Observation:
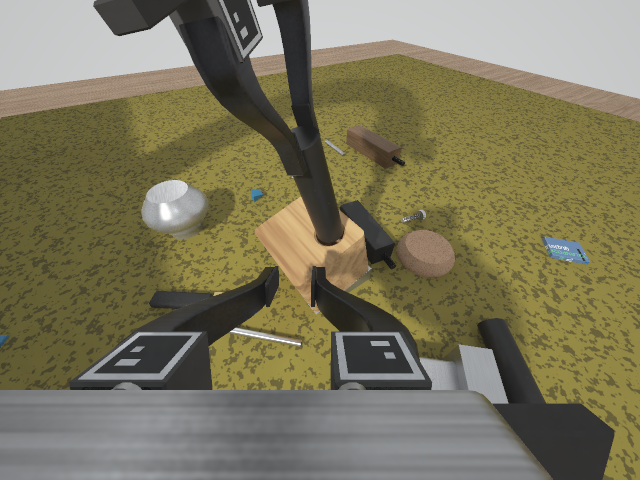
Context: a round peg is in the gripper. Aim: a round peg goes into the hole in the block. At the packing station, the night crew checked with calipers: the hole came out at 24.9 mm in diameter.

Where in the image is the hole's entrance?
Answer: (329, 232)
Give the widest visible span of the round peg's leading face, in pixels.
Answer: 27
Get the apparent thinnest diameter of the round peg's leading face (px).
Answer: 21
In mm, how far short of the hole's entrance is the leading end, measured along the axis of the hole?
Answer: 1.4 mm
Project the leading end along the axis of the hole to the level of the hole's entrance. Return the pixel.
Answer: (330, 232)
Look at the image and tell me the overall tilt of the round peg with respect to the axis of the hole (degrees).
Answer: 0
